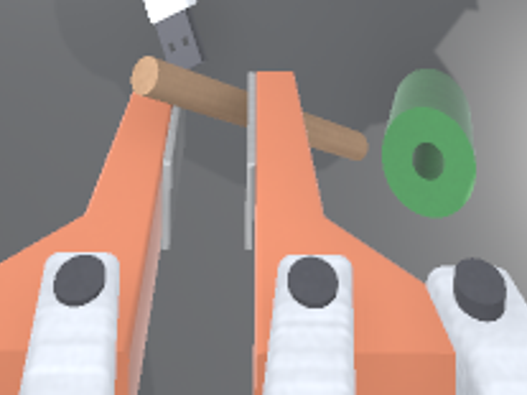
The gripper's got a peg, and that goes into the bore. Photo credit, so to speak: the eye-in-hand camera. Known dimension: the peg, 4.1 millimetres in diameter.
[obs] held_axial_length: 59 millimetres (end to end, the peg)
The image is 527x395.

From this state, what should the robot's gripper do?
Swing the peg's rear end 24° right and 15° away from the camera, pivoting on its tip. Shift the peg 0.0122 m right. Then guide it straight in.
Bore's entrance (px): (428, 161)
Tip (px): (356, 146)
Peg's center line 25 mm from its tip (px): (284, 122)
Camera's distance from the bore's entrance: 16.1 cm
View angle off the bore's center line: 16°
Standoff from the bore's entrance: 0.0093 m
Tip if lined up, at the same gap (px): (426, 180)
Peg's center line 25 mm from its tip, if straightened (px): (336, 203)
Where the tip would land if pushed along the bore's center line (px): (362, 129)
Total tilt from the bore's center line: 28°
